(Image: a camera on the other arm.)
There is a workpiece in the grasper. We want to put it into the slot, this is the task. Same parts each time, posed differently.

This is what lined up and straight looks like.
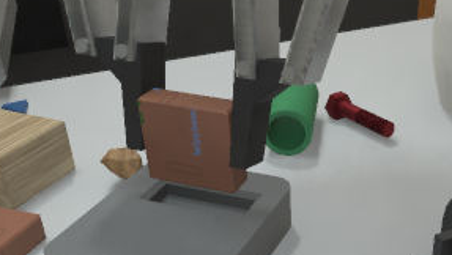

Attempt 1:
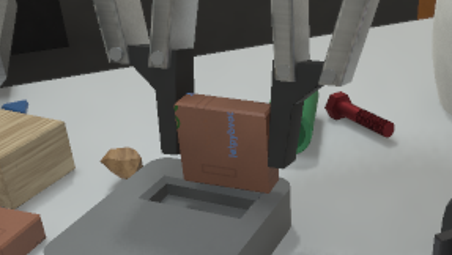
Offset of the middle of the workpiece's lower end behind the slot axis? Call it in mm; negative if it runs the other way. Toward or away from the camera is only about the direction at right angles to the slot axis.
3

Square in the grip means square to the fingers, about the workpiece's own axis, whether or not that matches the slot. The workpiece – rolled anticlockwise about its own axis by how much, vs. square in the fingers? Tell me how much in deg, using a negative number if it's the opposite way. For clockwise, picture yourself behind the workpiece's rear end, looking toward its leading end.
-2

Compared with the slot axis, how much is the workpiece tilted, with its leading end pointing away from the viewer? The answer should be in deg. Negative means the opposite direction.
0
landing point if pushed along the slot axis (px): (232, 189)
